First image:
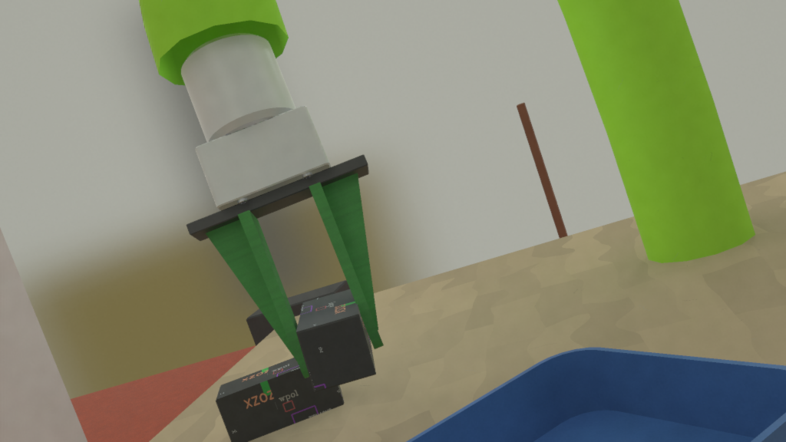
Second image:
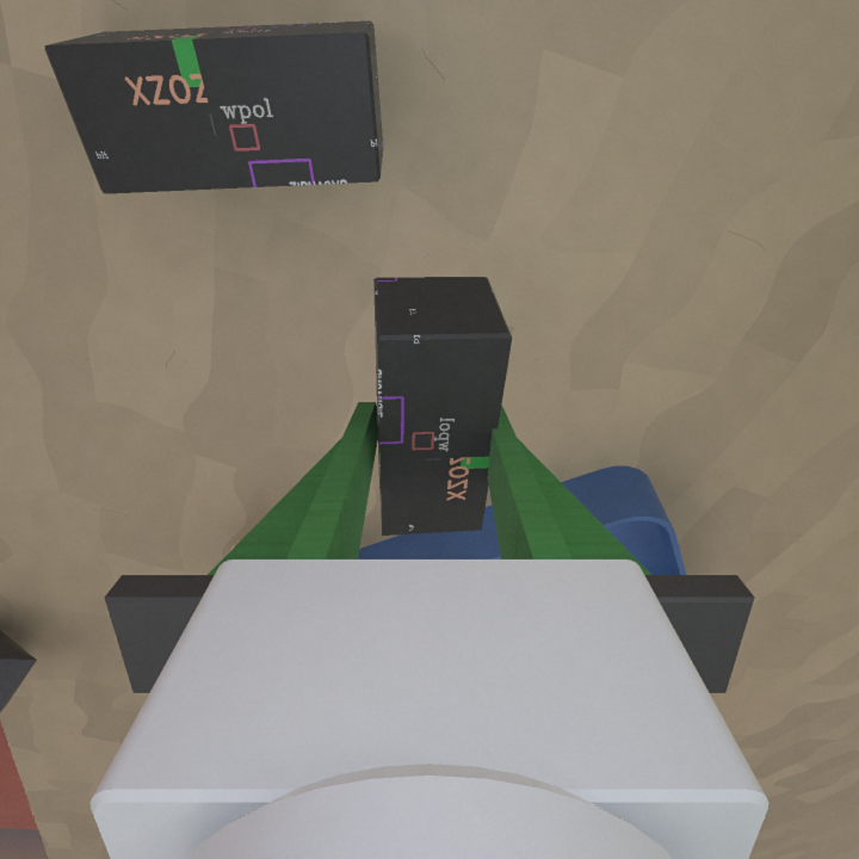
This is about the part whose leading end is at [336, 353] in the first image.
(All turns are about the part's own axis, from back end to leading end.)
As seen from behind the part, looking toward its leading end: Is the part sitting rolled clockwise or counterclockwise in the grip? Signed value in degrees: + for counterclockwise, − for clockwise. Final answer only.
5.9
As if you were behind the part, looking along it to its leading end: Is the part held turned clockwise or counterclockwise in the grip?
counterclockwise
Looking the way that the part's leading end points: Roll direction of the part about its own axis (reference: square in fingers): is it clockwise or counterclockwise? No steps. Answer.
counterclockwise
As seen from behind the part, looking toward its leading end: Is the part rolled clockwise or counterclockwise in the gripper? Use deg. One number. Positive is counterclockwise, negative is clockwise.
5.9
